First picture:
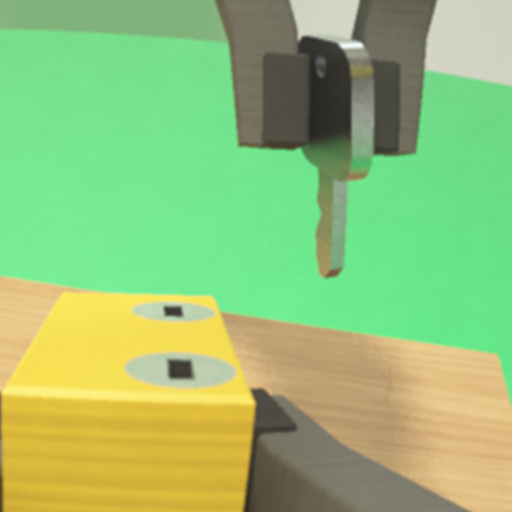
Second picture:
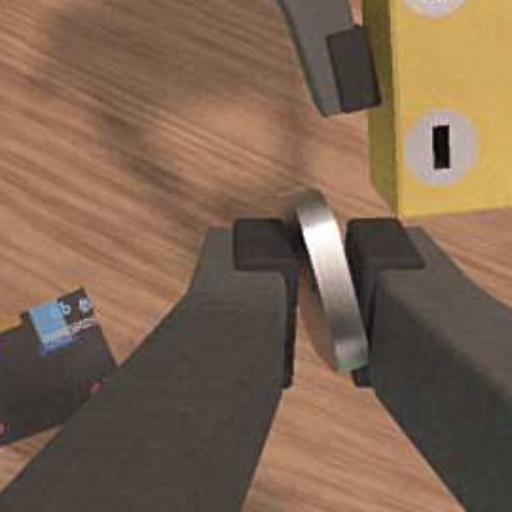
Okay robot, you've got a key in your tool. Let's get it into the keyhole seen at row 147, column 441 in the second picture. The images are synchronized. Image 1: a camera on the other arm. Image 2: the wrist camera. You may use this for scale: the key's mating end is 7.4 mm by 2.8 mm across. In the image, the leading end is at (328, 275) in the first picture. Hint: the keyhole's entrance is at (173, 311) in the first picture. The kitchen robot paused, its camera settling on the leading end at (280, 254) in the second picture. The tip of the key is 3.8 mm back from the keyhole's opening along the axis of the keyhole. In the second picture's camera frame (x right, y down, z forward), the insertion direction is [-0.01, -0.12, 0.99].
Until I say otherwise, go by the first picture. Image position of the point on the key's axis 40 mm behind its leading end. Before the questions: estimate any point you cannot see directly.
(330, 52)
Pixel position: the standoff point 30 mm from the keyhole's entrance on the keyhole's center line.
(178, 120)
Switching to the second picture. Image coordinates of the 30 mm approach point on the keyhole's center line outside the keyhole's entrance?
(502, 192)
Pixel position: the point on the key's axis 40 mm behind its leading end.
(332, 285)
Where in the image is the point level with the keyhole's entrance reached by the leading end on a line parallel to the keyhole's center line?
(278, 247)
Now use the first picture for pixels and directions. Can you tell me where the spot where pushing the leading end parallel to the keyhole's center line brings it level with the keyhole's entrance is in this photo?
(326, 295)
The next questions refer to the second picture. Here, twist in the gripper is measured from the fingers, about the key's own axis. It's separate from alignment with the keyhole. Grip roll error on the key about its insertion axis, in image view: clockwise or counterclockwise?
counterclockwise
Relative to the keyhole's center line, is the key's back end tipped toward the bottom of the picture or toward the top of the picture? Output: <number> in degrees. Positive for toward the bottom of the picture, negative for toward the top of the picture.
-14
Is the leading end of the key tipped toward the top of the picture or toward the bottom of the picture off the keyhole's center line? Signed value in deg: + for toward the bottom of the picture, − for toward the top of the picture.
14
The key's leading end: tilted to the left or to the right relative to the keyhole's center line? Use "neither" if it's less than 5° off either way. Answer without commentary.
neither
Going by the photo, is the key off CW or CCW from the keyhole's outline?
It's off 10° CCW.
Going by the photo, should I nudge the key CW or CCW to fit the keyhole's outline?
Nudge it 10° CW.
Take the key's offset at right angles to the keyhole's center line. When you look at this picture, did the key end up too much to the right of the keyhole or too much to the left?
left
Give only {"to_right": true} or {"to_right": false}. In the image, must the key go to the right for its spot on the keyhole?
{"to_right": true}
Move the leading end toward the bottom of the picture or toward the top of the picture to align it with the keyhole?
Up
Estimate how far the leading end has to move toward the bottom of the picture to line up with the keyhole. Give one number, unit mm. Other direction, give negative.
-17
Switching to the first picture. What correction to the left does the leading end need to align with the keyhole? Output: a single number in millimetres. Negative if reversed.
26
